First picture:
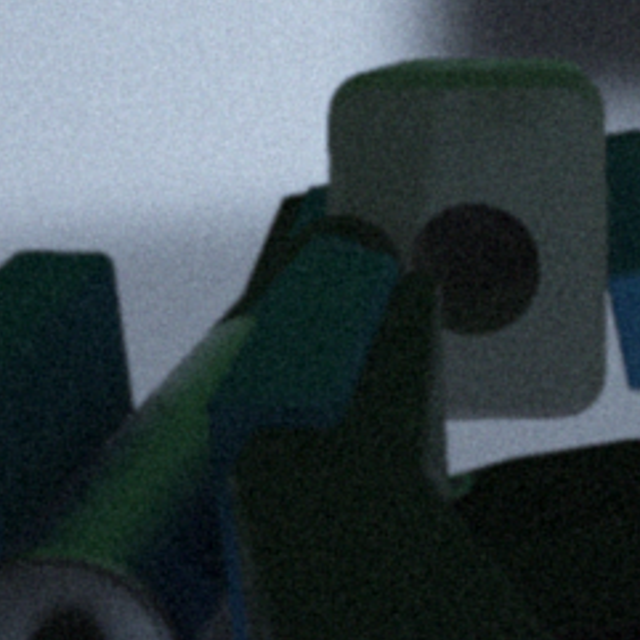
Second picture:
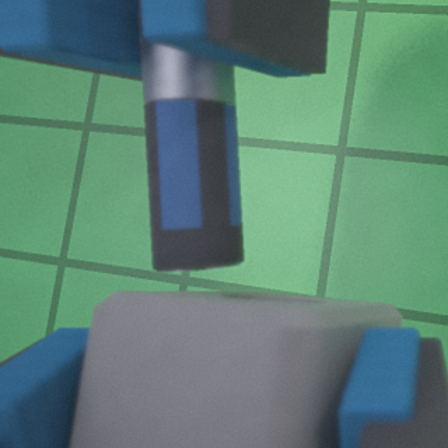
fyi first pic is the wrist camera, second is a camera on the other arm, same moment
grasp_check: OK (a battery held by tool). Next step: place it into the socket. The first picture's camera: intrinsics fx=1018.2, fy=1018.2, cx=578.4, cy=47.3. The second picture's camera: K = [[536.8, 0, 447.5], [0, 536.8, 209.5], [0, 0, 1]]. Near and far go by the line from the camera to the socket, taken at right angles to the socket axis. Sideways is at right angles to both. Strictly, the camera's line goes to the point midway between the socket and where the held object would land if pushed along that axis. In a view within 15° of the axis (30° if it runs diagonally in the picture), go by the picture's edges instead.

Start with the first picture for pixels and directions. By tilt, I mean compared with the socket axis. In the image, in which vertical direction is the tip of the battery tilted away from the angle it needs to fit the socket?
Up
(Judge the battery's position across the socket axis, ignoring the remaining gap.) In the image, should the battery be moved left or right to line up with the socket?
Right
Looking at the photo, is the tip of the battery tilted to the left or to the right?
To the right.
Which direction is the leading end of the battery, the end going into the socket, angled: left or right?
right
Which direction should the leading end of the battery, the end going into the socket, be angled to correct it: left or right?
left
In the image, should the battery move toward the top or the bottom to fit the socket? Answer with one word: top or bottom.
bottom
